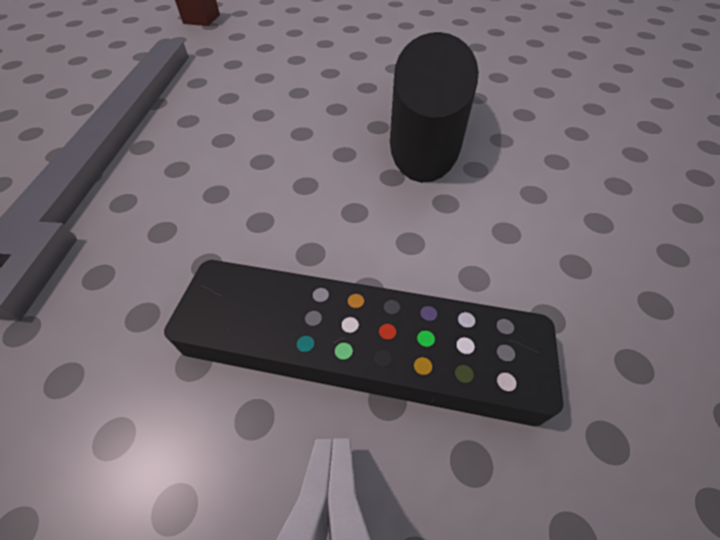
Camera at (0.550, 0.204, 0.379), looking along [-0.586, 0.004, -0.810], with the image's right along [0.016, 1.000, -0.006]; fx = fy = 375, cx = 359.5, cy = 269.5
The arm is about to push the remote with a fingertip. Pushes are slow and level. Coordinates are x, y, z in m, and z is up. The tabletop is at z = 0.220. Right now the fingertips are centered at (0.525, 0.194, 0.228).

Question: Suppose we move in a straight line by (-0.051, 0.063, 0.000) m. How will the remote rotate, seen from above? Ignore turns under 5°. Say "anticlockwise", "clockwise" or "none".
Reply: anticlockwise

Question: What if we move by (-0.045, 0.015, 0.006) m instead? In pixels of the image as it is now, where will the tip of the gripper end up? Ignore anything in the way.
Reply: (371, 334)

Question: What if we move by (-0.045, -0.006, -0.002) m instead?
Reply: (322, 344)

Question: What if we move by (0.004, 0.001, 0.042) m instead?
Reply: (325, 443)

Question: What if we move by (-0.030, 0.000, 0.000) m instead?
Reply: (335, 374)
